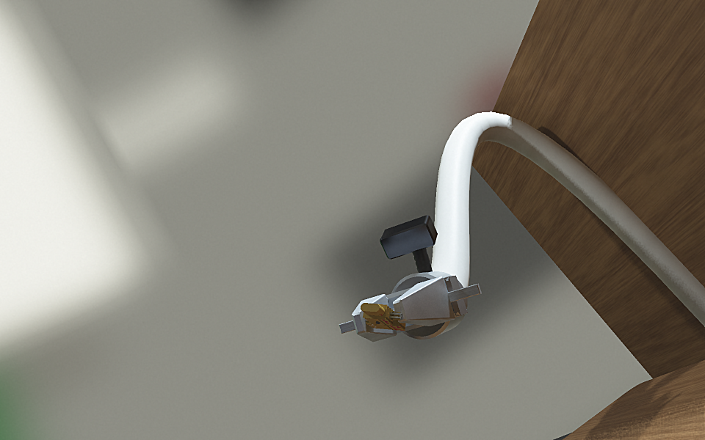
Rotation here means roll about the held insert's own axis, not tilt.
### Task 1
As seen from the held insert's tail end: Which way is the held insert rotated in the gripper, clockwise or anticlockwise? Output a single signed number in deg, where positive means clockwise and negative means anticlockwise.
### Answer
-18

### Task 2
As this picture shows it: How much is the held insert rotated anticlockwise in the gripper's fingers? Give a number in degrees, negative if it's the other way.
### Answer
-18
